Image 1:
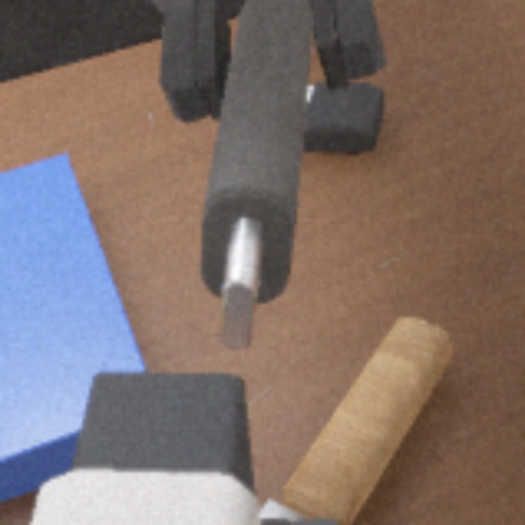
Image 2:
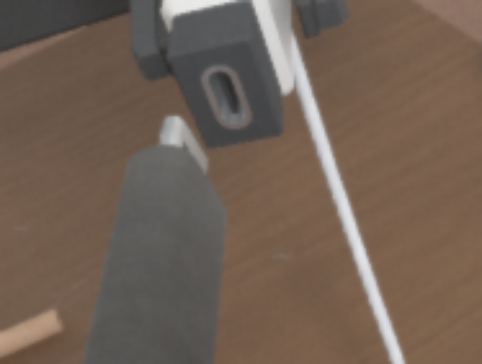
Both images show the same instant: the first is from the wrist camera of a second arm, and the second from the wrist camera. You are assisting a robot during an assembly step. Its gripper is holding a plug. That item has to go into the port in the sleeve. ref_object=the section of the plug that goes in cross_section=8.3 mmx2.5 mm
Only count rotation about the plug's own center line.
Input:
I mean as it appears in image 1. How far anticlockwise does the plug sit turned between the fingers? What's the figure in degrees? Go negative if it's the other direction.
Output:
-20
